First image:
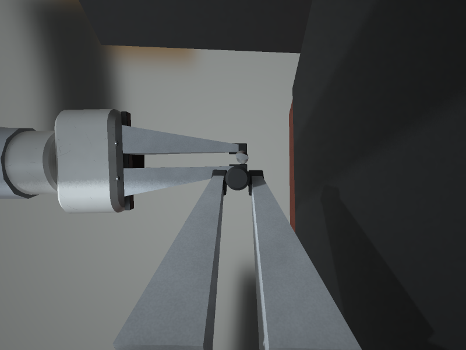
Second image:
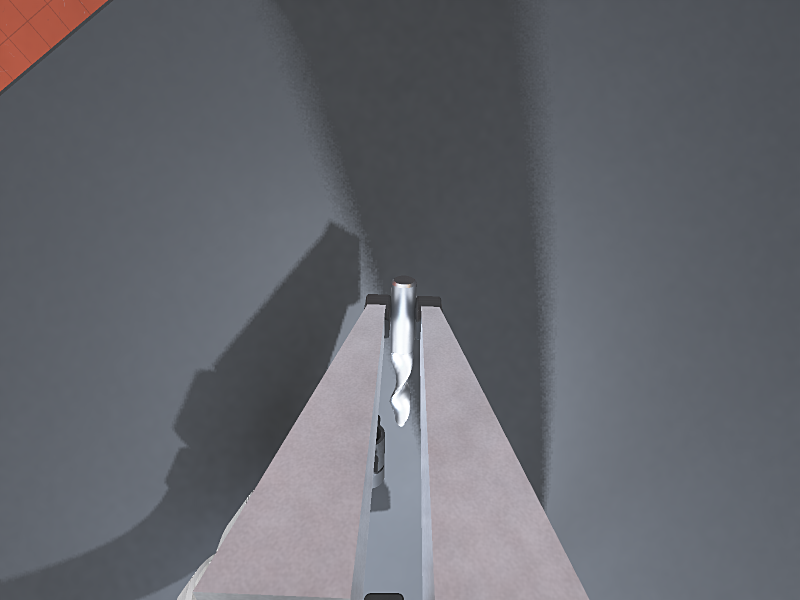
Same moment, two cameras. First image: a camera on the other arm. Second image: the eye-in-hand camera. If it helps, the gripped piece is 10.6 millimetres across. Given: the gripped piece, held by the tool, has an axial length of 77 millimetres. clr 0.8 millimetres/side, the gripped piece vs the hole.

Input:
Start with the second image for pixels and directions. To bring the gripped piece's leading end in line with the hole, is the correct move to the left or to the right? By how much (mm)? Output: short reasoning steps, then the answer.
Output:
Leading end at [399, 418], hole at [369, 433]
Gap along the axis ≈ 7.2 mm
Pushed straight in, it lands at [399, 429]
Its miss has a component of 30.2 px to the right
Scale that way ≈ 1.98 px/mm
Offset = 30.2 / 1.98 = 15.3 mm
Answer: Left, 15.3 mm
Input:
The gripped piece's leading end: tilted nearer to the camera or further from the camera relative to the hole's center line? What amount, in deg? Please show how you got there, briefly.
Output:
Leading end at [399, 418]
50 mm back along its center line: [402, 335]
If it were straight, that would be at [402, 337]
The difference has a component of 2.0 px further from the camera
At about 1.33 px/mm, that's 2.0 / 1.33 = 1.5 mm
Its rear end leans asin(1.5 / 50) = 2° that way, so its leading end points nearer to the camera
Answer: Nearer, 2°
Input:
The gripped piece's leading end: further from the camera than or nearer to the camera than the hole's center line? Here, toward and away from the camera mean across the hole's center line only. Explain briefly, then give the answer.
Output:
Leading end at [399, 418], hole at [369, 433]
Gap along the axis ≈ 7.2 mm
Pushed straight in, it lands at [399, 429]
Its miss has a component of 4.6 px further from the camera
Scale that way ≈ 1.54 px/mm
Offset = 4.6 / 1.54 = 3.0 mm
Answer: Further
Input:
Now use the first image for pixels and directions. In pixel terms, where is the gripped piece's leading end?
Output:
[242, 156]
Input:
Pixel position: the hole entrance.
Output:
[237, 176]
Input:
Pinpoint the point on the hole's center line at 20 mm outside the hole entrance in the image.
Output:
[237, 175]
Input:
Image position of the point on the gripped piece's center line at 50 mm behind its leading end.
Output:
[242, 158]
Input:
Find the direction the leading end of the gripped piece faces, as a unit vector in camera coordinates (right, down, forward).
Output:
[-0.05, 0.03, -1.00]
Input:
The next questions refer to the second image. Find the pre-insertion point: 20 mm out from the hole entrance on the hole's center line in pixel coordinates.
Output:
[368, 404]
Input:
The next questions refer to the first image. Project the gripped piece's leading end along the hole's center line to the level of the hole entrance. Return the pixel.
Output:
[242, 156]
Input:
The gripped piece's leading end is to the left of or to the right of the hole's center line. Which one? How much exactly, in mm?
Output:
Right, 3.5 mm
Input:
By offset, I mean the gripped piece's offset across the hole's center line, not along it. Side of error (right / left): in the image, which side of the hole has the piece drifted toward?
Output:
Right
